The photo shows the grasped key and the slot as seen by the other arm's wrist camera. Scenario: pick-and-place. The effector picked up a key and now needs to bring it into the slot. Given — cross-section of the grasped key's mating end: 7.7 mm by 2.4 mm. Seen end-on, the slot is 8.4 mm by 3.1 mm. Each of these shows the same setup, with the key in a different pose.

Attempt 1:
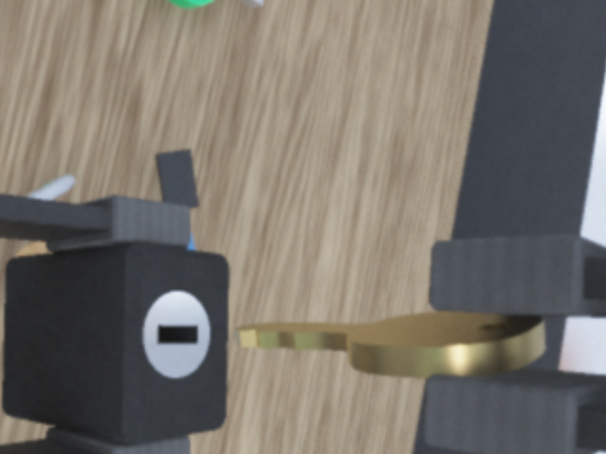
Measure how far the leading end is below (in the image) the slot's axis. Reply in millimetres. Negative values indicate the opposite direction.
-0.4
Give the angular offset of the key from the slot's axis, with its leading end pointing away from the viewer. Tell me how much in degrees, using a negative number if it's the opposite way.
-1
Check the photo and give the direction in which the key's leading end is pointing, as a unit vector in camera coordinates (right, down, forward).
[-0.78, 0.00, 0.62]

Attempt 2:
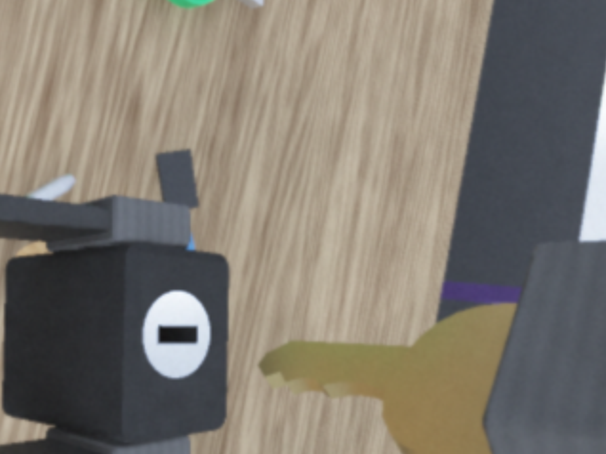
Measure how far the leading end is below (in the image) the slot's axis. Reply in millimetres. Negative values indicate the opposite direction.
3.8
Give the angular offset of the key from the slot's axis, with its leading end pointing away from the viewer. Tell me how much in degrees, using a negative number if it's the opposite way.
5
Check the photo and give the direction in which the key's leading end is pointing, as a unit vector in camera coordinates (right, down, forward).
[-0.72, 0.00, 0.70]

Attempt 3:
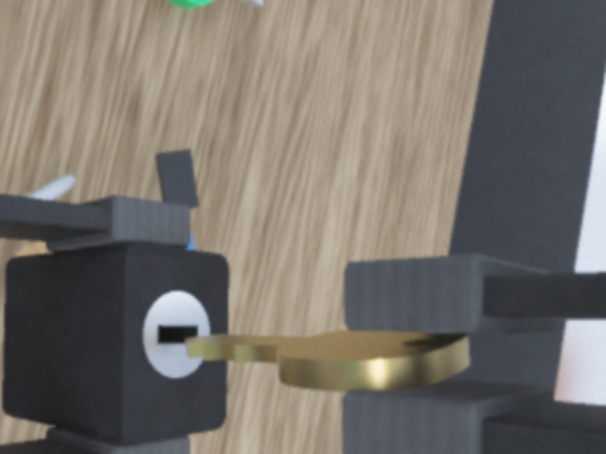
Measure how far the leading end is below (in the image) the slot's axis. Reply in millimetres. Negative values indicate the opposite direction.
1.7
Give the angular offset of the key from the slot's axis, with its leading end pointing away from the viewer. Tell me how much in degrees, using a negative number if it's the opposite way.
1
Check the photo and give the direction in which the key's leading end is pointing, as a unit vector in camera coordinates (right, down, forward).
[-0.76, 0.00, 0.65]

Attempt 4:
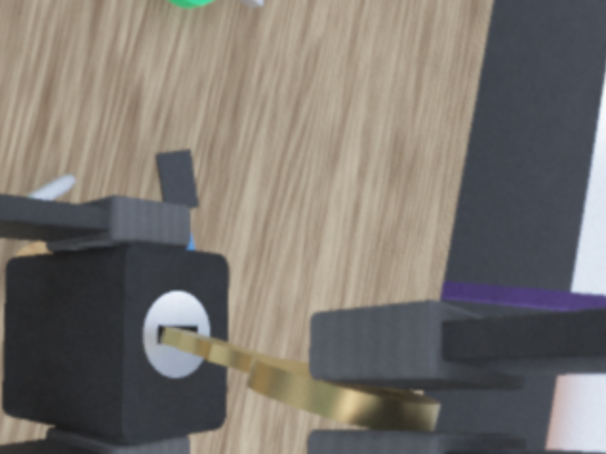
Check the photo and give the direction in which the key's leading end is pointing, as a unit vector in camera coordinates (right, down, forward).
[-0.75, -0.19, 0.63]

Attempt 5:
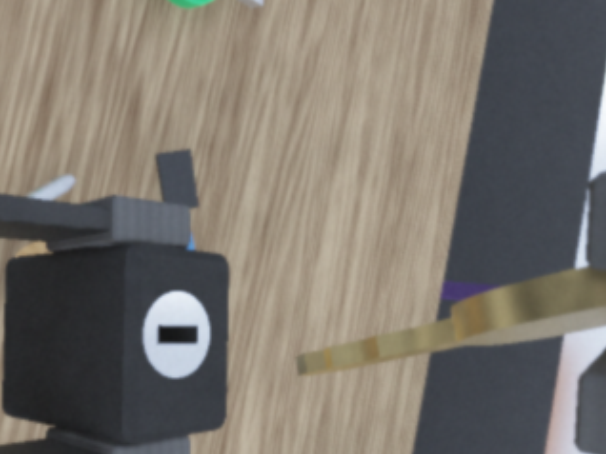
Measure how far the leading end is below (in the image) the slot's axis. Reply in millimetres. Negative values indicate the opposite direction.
3.6
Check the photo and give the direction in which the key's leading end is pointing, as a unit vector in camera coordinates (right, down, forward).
[-0.76, 0.22, 0.61]

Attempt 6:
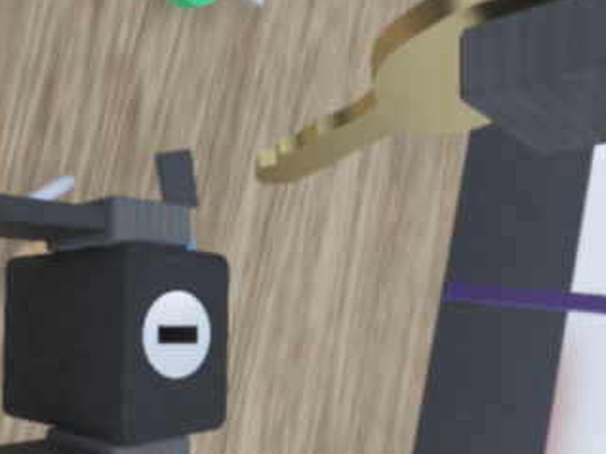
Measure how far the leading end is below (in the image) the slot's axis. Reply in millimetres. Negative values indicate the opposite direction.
-23.4
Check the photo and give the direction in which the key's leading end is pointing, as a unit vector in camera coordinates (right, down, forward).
[-0.75, 0.24, 0.62]

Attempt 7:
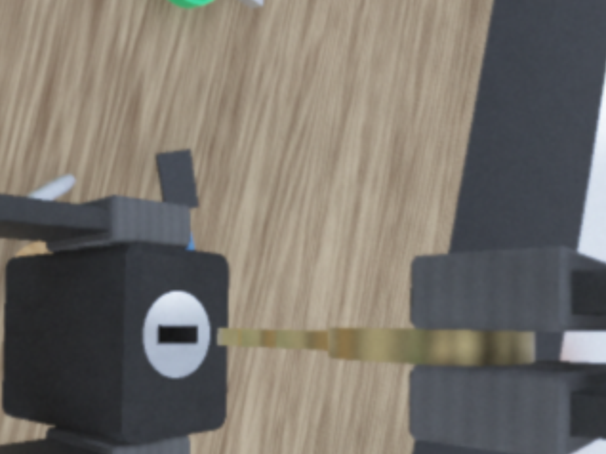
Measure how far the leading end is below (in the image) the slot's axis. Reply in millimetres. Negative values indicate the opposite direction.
0.0
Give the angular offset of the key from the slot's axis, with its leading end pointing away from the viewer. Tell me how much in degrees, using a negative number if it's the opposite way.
0
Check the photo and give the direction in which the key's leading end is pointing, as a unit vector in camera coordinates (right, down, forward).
[-0.77, 0.00, 0.63]

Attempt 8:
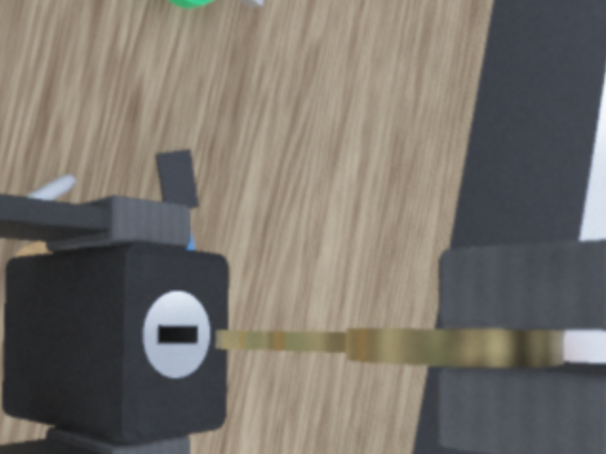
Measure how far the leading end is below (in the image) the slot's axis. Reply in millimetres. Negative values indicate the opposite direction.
0.4
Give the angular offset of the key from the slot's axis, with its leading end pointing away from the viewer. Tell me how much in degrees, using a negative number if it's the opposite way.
-4
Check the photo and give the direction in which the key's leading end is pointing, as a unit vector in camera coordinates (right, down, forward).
[-0.81, 0.01, 0.58]
